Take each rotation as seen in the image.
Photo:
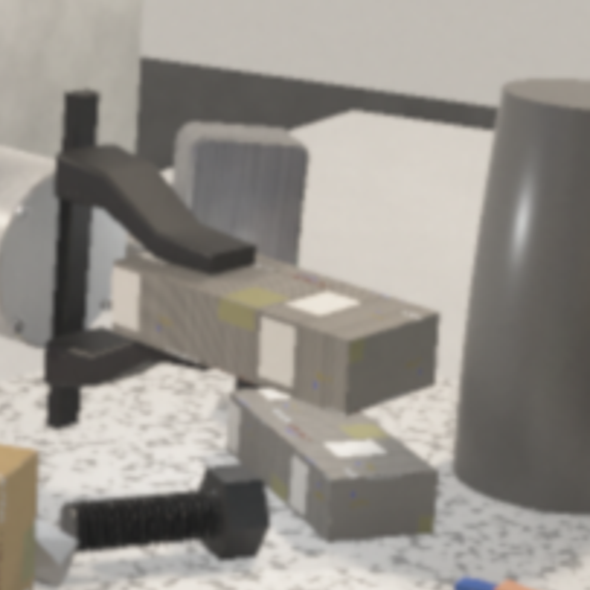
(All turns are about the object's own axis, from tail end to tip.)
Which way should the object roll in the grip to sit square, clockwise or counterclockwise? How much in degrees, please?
clockwise, 3°
